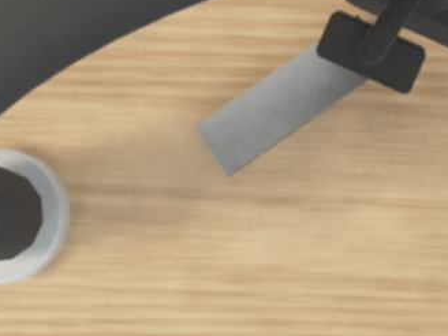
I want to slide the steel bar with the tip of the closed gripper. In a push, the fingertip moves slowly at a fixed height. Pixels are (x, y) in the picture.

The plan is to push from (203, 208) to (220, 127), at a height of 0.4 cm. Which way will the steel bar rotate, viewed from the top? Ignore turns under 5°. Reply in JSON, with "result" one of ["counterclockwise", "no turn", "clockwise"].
{"result": "clockwise"}

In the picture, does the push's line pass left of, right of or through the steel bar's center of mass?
Left of it

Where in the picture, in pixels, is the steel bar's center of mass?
(293, 95)

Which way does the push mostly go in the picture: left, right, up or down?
up
